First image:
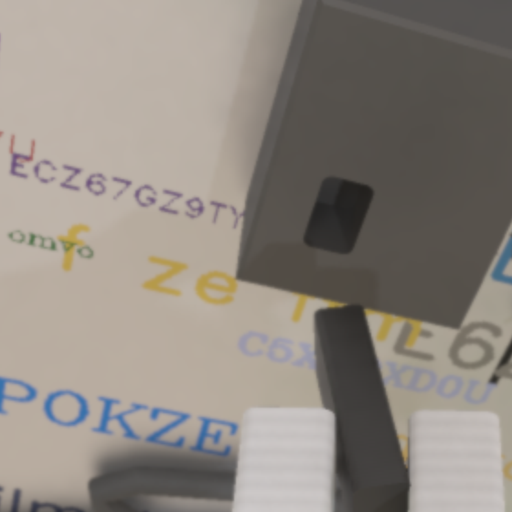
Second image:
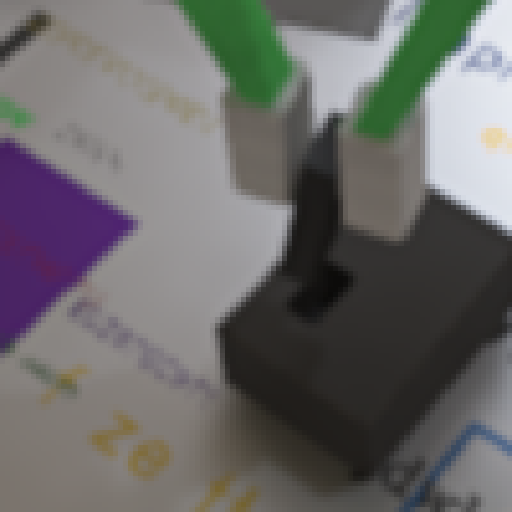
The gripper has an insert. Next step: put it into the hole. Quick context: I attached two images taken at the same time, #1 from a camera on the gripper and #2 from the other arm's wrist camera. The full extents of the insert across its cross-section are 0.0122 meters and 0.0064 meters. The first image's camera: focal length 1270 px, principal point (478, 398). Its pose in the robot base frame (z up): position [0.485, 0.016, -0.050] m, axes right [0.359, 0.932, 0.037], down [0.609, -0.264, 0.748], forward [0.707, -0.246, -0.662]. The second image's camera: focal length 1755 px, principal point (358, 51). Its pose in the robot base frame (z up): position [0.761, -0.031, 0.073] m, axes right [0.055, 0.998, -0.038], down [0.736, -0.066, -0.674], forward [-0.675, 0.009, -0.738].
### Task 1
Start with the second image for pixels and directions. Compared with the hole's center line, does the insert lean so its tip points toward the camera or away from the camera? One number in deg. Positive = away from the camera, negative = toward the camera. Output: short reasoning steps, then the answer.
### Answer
Tip at (307, 253)
20 mm back along its center line: (325, 181)
If it were straight, that would be at (300, 178)
The difference has a component of 4.0 px toward the camera
At about 5.01 px/mm, that's 4.0 / 5.01 = 0.8 mm
Its back end leans asin(0.8 / 20) = 2° that way, so its tip points away from the camera
Answer: 2
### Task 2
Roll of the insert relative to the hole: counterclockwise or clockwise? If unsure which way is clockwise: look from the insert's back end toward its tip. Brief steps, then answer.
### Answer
Across its tip, its midline runs from (289, 245) to (325, 260)
Matched to the hole, that would run from (292, 241) to (322, 264)
So it's rolled about 16° counterclockwise
Answer: Counterclockwise
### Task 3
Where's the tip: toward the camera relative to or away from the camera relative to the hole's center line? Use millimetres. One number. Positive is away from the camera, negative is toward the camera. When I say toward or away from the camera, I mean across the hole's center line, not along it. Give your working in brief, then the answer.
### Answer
The second image: tip at (307, 253), hole at (320, 292)
The first image: tip at (339, 342), hole at (337, 216)
Let g be the gap along the axis, d the offset away from the second image's camera, and s the offset to the right in the second image
s ≈ -1.6 mm
In the second image it looks 6.6 mm out along the axis: 0.57 g + 0.82 d = 6.6
In the first image it looks 15.8 mm out along the axis: 0.65 g - 0.66 d - 0.39 s = 15.8
Solving: g = 18.5 mm, d = -4.8 mm
Answer: -4.8
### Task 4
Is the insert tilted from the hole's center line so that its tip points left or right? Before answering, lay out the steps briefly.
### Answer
Tip at (307, 253)
20 mm back along its center line: (325, 181)
If it were straight, that would be at (300, 178)
The difference has a component of 25.1 px right
At about 6.37 px/mm, that's 25.1 / 6.37 = 3.9 mm
Its back end leans asin(3.9 / 20) = 11° that way, so its tip points left
Answer: Left
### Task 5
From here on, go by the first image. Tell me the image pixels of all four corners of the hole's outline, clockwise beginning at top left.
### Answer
(324, 174), (376, 187), (350, 256), (300, 244)
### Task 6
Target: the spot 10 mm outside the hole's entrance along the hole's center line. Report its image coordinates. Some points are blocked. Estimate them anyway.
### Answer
(335, 267)
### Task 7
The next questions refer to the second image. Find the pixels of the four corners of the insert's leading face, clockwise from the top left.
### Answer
(304, 218), (339, 234), (311, 288), (275, 272)
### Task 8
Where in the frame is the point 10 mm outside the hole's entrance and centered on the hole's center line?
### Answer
(317, 258)
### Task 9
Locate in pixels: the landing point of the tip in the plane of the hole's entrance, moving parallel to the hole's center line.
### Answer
(314, 316)
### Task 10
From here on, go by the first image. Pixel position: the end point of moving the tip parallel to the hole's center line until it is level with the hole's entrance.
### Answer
(344, 244)
